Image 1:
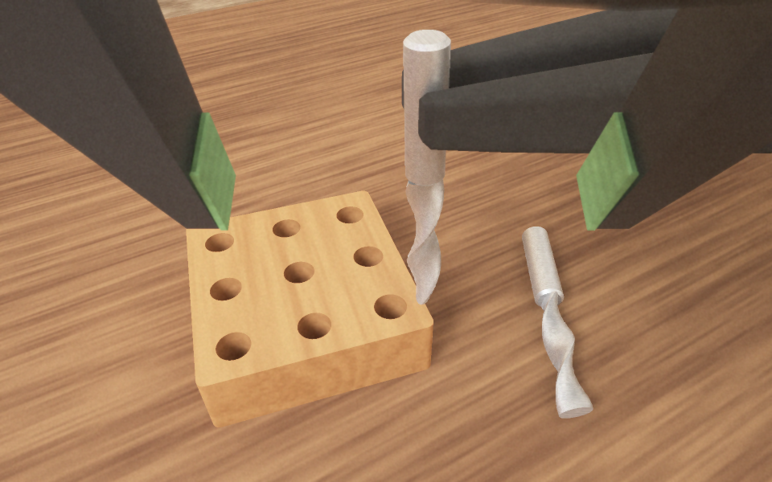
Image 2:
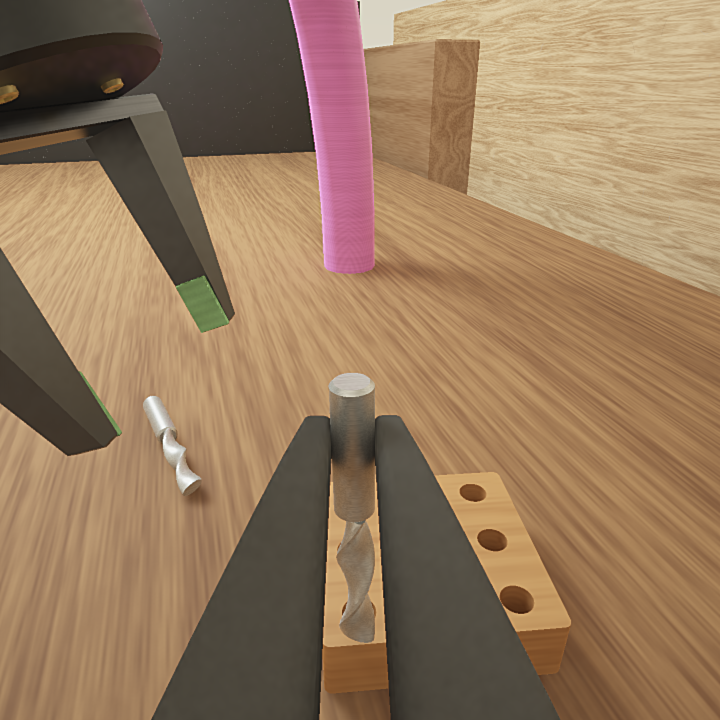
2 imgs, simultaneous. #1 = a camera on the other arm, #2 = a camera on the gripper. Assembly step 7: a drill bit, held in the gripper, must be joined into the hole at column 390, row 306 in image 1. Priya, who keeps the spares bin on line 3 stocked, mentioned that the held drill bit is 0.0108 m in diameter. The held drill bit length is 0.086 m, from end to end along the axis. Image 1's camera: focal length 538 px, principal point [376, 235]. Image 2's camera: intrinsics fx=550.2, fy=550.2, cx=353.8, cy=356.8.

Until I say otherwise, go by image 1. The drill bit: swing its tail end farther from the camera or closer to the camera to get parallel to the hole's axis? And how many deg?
1° farther

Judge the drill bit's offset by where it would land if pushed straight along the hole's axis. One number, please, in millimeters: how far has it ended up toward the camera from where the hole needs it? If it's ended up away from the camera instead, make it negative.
-2 mm

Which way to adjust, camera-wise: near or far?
Near.

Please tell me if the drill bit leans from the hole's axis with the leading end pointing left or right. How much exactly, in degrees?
1° right

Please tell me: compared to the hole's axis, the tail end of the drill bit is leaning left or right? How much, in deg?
1° left

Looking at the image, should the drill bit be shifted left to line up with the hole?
Yes

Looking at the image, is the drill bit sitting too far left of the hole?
No
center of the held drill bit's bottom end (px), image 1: [423, 292]
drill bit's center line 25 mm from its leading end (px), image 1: [424, 236]
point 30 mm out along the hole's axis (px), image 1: [389, 239]
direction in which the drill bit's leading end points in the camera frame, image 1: [0.05, 0.74, 0.67]
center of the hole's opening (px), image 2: [359, 611]
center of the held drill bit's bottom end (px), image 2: [357, 633]
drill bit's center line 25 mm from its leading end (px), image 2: [355, 572]
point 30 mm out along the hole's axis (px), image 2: [359, 543]
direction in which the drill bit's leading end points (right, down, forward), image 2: [0.02, 0.90, 0.43]
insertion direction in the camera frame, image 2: [0.00, 0.89, 0.46]
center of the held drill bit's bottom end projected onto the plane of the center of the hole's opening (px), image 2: [357, 643]
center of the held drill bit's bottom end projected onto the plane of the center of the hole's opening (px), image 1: [423, 301]
